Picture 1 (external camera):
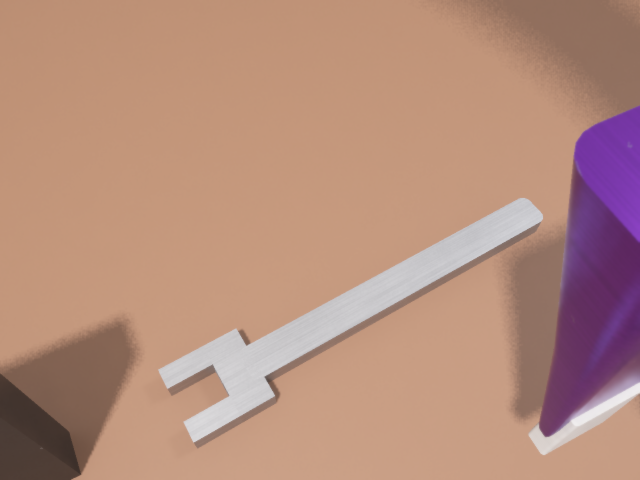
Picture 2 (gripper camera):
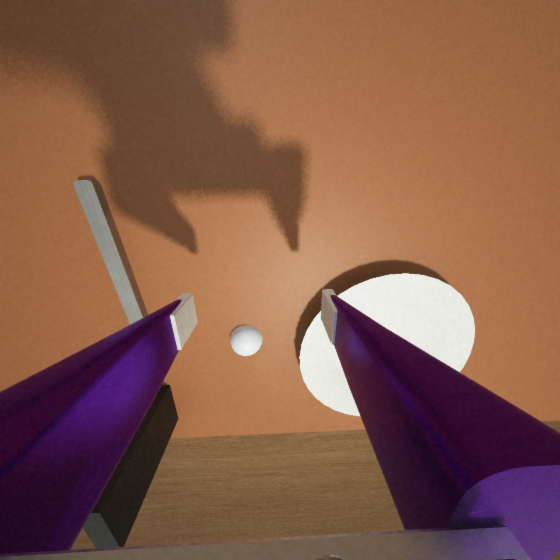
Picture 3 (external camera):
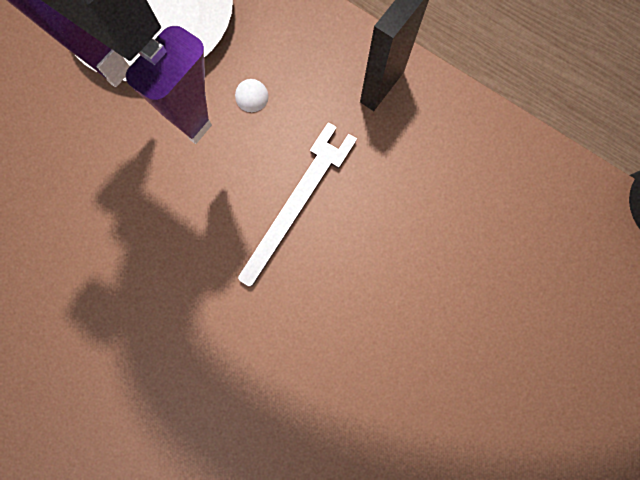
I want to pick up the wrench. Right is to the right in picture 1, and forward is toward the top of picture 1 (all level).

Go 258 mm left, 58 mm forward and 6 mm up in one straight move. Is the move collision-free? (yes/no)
no
